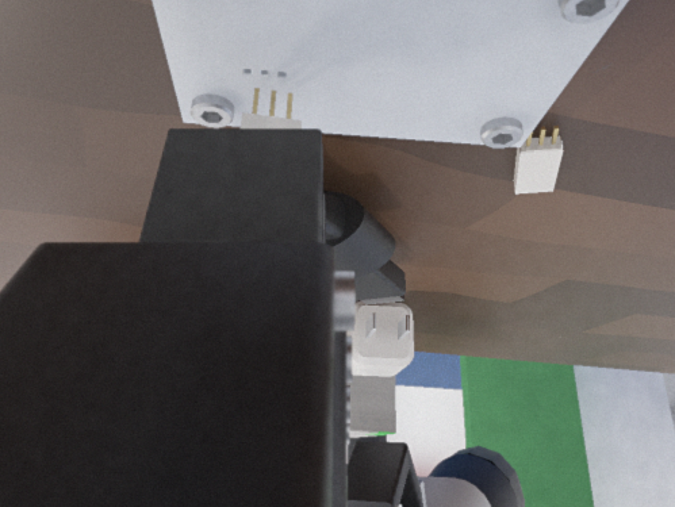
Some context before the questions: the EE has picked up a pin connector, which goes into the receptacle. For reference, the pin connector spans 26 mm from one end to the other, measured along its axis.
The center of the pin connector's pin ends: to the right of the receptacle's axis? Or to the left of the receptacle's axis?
Right
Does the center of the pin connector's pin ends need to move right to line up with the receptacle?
No
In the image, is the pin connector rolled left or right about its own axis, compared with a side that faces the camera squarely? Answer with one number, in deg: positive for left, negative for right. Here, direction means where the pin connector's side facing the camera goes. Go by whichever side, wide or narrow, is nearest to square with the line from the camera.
-3
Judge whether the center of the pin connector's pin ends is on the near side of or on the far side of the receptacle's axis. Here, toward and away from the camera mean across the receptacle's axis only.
Far side
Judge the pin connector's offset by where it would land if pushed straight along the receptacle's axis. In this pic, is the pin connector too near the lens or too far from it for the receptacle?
Too far
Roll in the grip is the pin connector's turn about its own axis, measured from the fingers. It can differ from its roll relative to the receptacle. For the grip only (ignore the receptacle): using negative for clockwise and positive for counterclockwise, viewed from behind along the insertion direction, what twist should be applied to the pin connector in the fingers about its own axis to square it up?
12°
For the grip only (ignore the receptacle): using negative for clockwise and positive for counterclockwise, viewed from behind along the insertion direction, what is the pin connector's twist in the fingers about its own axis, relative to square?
-12°
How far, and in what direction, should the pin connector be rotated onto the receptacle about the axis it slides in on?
6 degrees counterclockwise
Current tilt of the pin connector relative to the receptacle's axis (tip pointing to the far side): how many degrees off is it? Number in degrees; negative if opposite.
7
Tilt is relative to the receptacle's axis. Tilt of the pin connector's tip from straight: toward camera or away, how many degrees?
Away, 7°
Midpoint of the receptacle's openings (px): (264, 73)
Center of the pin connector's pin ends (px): (273, 91)
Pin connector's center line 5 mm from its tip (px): (271, 117)
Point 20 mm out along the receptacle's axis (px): (252, 193)
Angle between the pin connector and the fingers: 0 degrees
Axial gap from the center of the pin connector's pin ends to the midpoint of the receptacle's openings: 1.1 mm
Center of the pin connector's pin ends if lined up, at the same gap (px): (264, 79)
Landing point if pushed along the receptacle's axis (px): (274, 86)
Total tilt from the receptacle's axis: 7 degrees
